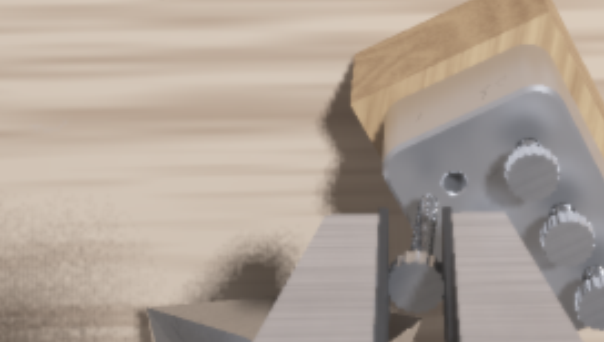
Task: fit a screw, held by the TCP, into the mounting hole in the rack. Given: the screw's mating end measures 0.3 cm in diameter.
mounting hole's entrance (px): (454, 183)
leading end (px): (429, 203)
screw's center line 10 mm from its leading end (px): (422, 245)
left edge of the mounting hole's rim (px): (442, 183)
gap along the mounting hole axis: 4.3 mm
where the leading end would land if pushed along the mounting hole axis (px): (428, 187)
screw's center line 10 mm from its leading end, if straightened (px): (430, 246)
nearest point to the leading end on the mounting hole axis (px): (455, 199)
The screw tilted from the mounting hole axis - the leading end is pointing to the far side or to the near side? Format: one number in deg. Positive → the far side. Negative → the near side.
1
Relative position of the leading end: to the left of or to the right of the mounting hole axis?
left
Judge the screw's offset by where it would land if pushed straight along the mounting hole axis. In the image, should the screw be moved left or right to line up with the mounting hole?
Right
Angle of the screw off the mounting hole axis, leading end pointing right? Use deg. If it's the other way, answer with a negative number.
6
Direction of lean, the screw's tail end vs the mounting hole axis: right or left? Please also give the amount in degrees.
6° left
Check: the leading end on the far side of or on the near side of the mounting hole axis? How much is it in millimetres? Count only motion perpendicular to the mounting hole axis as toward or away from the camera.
0.4 mm to the far side
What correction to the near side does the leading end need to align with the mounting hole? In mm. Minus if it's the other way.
0.4
